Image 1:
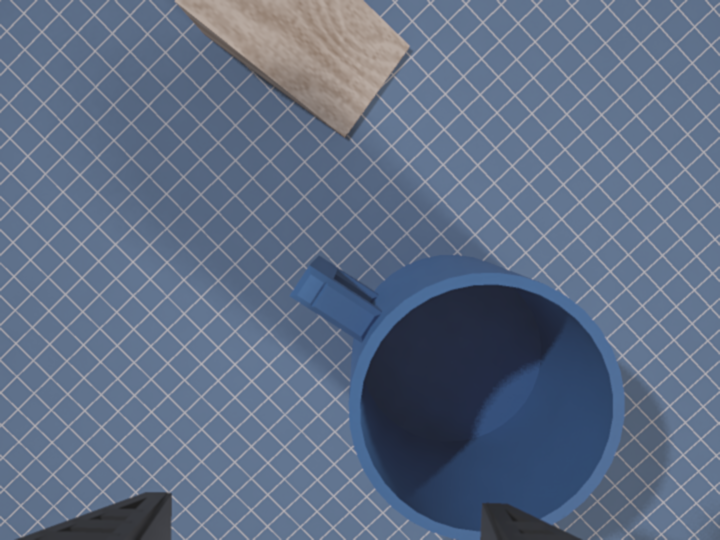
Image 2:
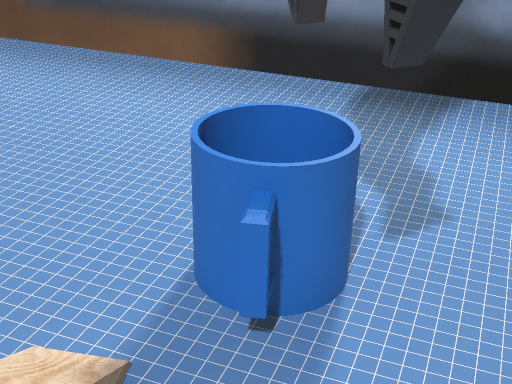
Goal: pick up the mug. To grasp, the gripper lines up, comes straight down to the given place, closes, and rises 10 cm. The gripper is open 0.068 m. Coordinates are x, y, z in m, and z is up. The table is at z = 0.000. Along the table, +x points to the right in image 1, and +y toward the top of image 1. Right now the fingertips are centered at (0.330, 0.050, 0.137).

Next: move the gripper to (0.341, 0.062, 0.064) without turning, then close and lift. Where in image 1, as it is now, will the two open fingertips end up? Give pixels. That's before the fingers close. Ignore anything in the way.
(269, 381) and (472, 387)

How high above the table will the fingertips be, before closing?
0.064 m

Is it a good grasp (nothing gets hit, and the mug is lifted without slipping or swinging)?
Yes.
